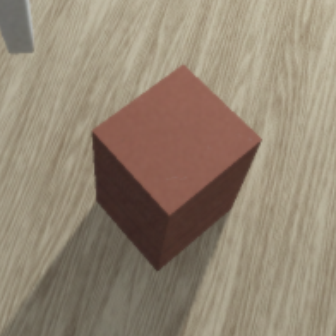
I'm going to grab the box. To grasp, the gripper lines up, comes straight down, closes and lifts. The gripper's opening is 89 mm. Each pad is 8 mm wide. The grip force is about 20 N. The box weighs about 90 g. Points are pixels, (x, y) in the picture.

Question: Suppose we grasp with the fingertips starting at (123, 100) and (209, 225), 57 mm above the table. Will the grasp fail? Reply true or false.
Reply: false
